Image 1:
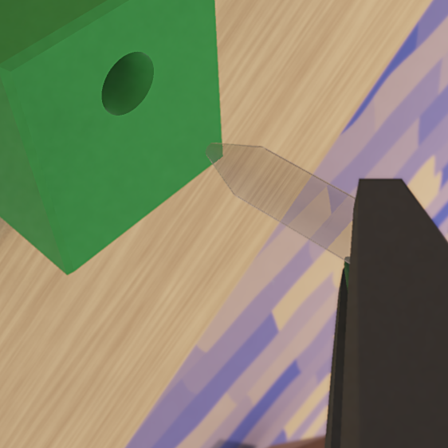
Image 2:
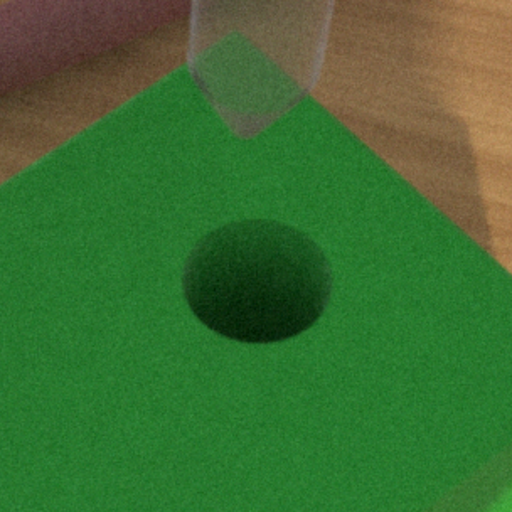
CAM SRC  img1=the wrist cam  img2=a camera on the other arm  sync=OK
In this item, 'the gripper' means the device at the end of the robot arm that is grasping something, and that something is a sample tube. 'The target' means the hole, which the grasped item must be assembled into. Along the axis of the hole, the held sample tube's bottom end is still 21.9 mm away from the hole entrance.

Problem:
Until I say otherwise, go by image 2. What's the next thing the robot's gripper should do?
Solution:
Tilt the sample tube's rear end 2.3° left and 5.1° farther from the camera, pivoting on its tip. Move the sample tube 2 mm right. Then guide it straight in.
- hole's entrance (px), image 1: (128,84)
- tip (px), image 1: (209,148)
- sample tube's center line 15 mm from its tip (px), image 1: (279,188)
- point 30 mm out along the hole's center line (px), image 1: (246,161)
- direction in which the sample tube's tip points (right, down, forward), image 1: [-0.78, -0.49, 0.39]
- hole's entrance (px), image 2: (257,280)
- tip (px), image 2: (245,125)
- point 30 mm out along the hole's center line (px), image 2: (276,46)
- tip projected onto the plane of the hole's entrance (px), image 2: (234,287)
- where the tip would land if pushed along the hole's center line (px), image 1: (126,94)

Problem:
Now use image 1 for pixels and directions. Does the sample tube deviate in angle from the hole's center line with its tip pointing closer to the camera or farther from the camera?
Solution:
closer

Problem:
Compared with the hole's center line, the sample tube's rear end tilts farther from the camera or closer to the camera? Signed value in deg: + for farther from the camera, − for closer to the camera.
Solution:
4.6
